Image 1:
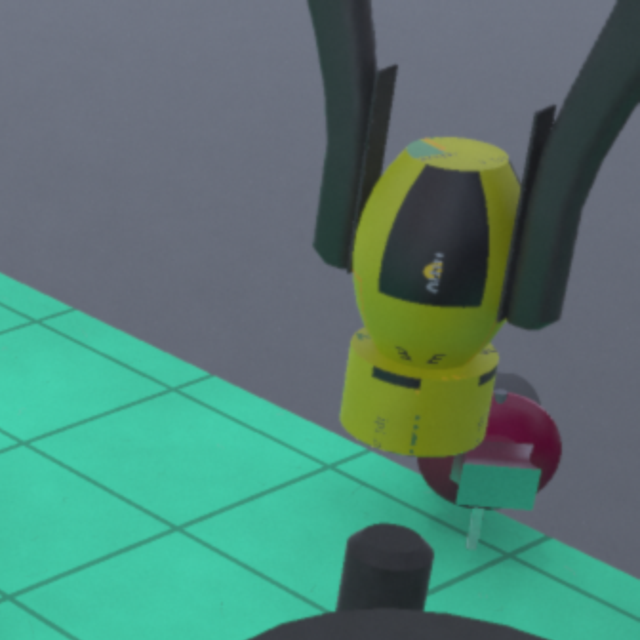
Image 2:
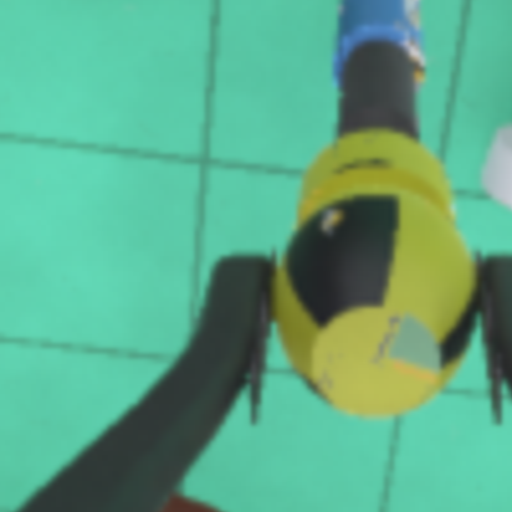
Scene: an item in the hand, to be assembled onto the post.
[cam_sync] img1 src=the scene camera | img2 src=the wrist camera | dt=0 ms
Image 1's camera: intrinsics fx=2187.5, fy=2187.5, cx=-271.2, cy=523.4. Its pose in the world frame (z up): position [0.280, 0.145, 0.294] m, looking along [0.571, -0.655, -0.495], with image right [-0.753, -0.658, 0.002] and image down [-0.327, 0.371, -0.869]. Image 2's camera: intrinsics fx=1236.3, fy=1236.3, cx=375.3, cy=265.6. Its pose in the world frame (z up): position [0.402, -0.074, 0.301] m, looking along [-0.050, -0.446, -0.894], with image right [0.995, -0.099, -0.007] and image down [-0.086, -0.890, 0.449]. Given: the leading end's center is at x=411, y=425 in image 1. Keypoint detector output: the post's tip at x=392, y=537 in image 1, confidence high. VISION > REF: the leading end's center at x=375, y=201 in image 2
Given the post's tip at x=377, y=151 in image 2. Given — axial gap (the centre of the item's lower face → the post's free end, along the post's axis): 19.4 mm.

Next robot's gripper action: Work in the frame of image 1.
It's lined up and straight, so slide it straight on.
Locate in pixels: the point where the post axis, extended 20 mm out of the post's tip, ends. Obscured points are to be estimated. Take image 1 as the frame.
x=412, y=421
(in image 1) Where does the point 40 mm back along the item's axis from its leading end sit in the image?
x=454, y=170
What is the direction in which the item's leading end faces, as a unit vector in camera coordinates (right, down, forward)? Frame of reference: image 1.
[0.00, 0.87, 0.49]
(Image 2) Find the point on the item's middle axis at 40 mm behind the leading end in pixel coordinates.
x=375, y=351
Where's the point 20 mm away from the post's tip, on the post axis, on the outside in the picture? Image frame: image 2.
x=376, y=205
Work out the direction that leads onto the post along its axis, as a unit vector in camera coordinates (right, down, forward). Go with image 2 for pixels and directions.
[0.01, -0.45, 0.89]
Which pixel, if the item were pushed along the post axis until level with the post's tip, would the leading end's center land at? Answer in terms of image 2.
x=376, y=149
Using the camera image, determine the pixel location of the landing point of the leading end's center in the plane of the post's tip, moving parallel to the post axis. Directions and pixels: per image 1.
x=391, y=538
